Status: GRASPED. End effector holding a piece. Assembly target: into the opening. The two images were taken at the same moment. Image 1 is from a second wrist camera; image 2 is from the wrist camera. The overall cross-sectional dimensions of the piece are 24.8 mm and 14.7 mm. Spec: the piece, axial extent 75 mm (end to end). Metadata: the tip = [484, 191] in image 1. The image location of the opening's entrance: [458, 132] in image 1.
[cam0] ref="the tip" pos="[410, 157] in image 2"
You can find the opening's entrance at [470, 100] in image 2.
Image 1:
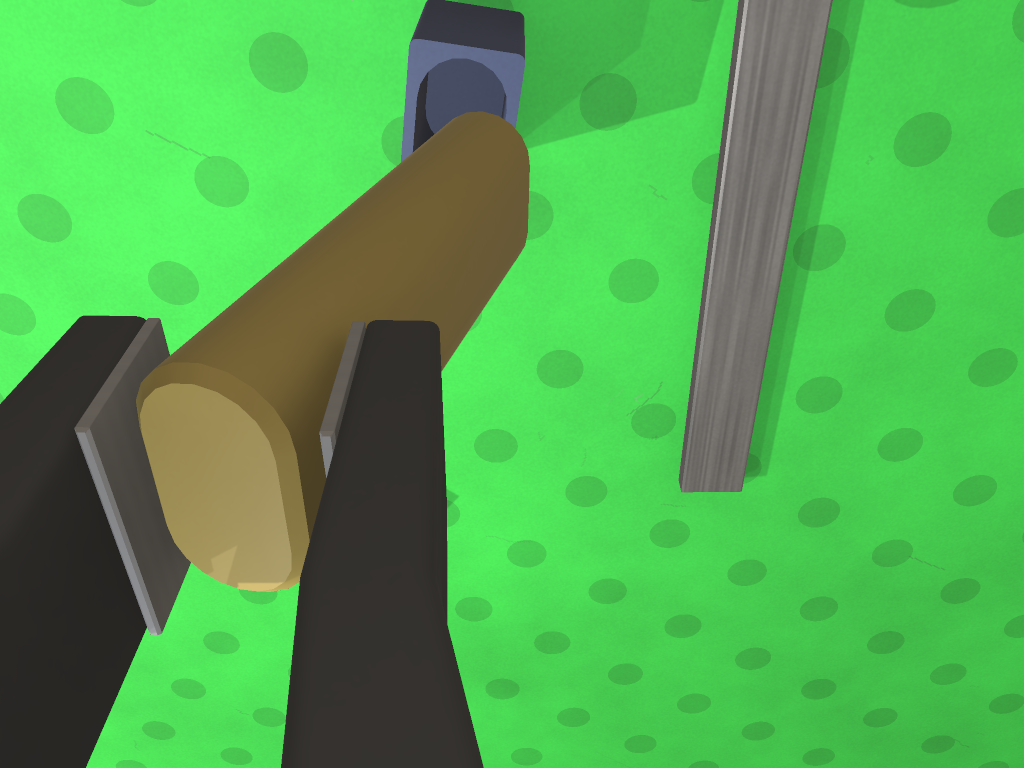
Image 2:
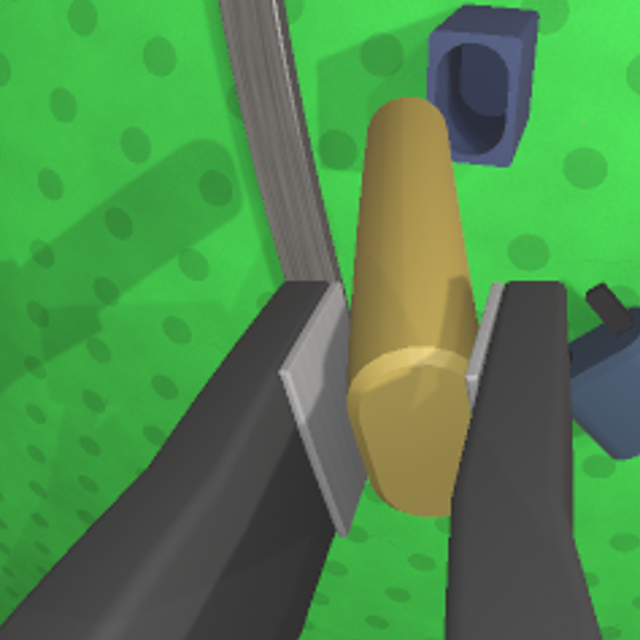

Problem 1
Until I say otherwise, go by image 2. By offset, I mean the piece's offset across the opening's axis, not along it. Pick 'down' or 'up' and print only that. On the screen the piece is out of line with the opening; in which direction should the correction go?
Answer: up
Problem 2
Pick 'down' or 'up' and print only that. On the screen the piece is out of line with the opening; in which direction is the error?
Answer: down
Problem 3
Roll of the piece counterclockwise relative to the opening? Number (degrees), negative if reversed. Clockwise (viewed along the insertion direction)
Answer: 7.4
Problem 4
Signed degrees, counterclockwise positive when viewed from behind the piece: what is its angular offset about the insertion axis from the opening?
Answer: +7.4
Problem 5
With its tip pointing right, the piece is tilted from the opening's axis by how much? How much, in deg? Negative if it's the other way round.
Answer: -15.6
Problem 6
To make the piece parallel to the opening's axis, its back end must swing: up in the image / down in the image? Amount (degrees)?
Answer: Up, 2.5°
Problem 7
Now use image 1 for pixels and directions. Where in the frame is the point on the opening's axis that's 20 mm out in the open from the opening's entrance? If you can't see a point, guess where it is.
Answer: [451, 175]
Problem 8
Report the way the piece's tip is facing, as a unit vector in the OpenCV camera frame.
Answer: [0.28, -0.53, 0.80]
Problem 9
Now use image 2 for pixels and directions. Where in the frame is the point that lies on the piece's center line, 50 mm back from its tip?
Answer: [417, 312]
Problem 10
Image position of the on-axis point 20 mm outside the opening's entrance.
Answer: [450, 131]
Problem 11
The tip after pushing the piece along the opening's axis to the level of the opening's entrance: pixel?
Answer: [446, 107]
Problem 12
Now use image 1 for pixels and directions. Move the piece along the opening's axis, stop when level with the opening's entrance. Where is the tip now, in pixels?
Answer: [490, 125]
